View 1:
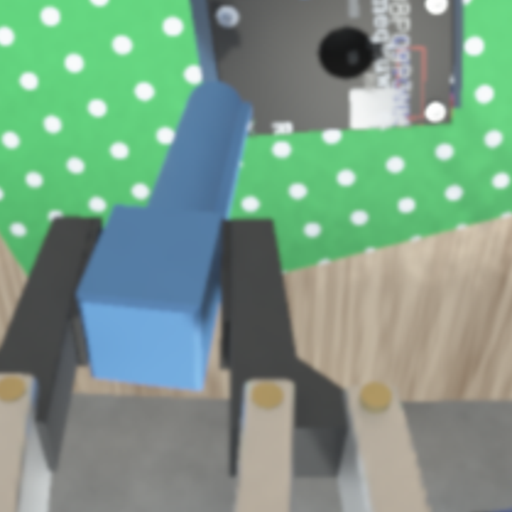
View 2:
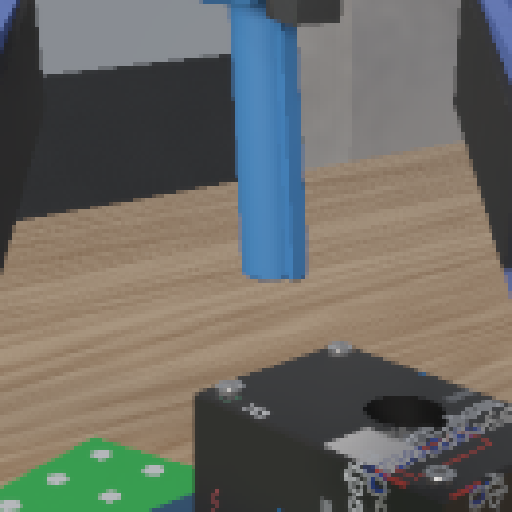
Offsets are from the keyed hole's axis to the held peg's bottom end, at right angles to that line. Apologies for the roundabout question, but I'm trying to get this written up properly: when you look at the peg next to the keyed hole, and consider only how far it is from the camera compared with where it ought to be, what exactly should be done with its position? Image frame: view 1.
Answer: Move it closer to the camera
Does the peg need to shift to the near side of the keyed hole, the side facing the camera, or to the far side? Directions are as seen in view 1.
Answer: near
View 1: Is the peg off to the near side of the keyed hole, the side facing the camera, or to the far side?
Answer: far
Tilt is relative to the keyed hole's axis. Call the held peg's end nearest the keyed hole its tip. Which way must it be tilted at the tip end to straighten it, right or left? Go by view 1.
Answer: left
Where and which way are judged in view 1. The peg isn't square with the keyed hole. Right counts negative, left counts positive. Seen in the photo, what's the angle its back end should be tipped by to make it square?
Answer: -4°
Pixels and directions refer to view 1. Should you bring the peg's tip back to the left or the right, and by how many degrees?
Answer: The left, 4°
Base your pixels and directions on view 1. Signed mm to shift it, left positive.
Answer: -35 mm
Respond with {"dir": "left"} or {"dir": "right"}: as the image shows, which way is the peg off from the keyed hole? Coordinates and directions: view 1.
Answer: {"dir": "left"}
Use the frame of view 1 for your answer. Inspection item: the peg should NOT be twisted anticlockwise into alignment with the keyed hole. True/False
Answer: False
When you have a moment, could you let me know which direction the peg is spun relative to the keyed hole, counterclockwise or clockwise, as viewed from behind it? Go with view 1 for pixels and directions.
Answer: Clockwise
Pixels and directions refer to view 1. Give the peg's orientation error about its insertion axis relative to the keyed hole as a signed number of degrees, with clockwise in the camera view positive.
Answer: 8°
